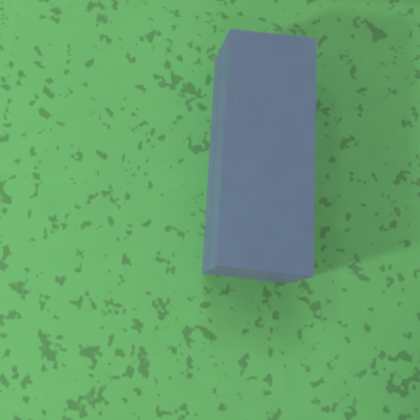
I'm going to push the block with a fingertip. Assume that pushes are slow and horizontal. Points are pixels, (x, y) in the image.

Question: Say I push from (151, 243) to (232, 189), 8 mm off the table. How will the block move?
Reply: It slides, and turns counterclockwise by about 15° (seen from above).
